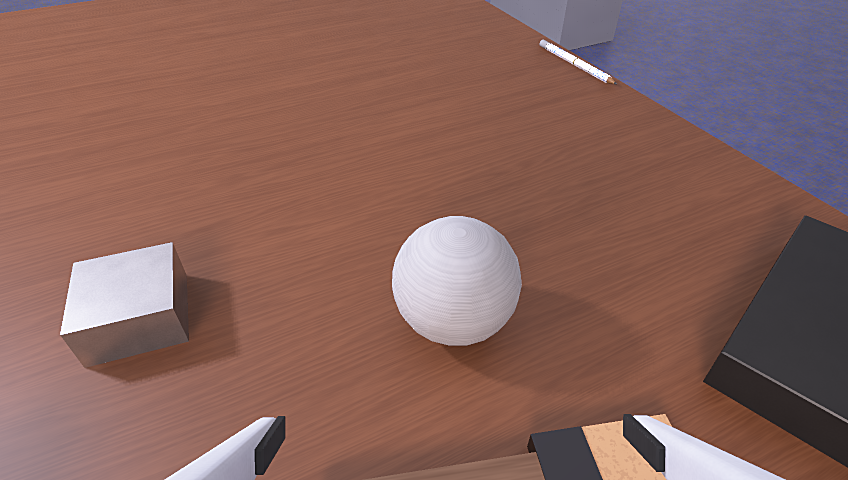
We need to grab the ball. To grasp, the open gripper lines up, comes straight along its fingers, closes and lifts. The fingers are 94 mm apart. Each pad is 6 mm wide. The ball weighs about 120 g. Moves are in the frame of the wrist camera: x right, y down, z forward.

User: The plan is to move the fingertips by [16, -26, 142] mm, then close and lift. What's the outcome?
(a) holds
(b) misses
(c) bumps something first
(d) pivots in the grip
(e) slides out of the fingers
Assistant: a
